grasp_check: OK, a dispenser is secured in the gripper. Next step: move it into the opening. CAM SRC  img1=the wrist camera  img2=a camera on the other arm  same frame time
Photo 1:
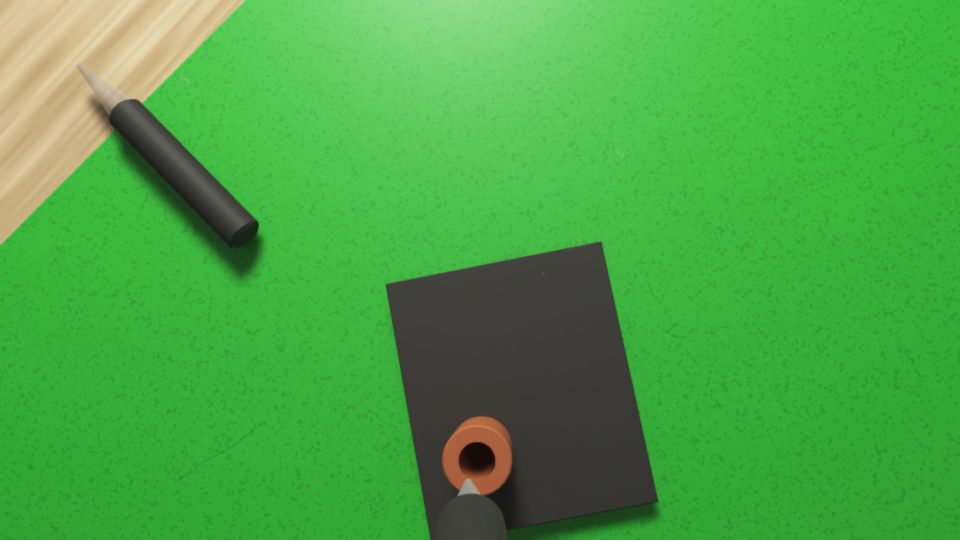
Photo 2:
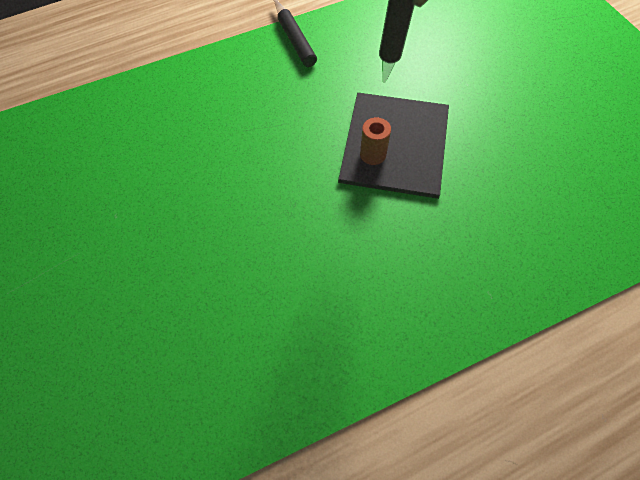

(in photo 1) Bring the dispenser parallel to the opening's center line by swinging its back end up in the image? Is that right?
yes
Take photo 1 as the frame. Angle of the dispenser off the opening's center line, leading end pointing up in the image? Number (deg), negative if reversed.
+8.3
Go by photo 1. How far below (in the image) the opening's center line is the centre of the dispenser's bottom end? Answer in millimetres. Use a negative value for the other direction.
-1.1
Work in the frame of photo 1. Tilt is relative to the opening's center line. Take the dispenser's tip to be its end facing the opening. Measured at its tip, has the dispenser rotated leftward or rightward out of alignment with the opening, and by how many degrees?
Leftward, 4.6°
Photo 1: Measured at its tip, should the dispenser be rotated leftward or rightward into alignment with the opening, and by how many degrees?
Rightward, 4.6°
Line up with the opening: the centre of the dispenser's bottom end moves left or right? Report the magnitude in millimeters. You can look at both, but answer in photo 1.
left, 0.2 mm
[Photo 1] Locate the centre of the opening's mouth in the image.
(477, 460)
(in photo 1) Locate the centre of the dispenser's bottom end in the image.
(468, 483)
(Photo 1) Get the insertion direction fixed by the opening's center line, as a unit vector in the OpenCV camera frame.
[0.05, 0.12, 0.99]
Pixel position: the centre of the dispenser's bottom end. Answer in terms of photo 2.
(384, 81)
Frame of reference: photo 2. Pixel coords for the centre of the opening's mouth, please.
(376, 128)
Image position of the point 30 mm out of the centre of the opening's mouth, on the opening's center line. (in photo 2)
(381, 93)
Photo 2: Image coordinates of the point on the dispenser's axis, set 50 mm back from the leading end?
(399, 12)
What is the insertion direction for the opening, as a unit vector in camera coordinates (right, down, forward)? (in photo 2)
[0.02, 0.45, 0.90]
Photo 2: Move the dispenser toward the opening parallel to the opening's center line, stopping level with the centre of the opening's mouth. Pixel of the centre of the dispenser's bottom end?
(377, 127)
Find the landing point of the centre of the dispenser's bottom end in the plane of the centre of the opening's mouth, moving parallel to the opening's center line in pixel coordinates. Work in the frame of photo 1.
(477, 456)
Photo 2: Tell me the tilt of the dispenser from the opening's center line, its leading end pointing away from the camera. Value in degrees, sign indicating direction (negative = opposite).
+9.2
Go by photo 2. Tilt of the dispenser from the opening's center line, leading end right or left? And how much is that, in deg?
left, 2.6 degrees
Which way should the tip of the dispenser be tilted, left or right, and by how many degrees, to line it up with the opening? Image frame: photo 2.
Right, 2.6 degrees
